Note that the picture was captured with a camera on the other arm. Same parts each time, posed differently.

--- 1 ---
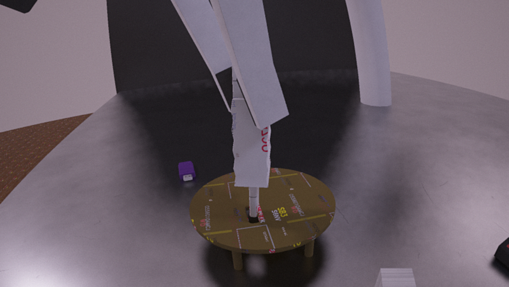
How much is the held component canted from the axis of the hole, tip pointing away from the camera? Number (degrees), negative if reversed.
1

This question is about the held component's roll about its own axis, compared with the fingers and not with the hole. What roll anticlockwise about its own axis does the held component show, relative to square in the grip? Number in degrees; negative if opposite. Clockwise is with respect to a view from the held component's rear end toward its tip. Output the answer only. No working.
-29

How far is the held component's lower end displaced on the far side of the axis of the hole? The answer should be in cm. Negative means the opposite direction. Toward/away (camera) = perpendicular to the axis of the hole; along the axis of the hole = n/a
-0.27

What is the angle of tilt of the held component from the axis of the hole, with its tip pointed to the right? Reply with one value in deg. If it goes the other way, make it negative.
-2

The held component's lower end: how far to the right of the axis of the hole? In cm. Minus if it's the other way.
0.14

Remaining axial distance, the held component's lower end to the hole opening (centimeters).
0.49 cm

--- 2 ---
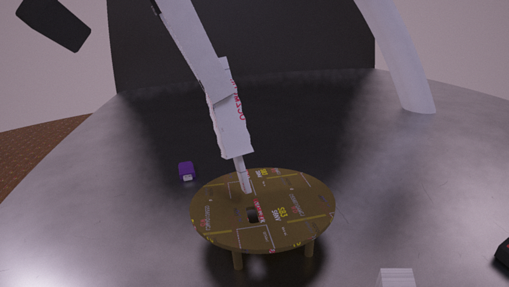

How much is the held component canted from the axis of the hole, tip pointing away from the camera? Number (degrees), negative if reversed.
-18

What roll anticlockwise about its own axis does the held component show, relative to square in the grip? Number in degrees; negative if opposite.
6

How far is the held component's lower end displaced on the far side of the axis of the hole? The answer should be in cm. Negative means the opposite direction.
1.36

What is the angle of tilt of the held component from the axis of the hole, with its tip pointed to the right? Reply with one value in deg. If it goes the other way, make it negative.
11

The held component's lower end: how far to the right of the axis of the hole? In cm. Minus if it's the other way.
-0.22

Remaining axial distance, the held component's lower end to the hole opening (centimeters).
0.73 cm

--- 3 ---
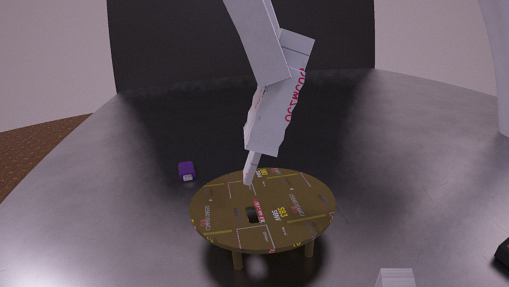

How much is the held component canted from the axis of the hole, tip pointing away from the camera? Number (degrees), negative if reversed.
4

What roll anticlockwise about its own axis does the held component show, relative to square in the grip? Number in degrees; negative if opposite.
18

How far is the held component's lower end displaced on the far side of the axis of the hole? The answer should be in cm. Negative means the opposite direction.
0.35

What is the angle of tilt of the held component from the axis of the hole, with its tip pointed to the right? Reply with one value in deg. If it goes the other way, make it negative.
-20

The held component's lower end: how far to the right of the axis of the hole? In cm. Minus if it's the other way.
-0.17

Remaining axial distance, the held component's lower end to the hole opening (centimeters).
2.16 cm
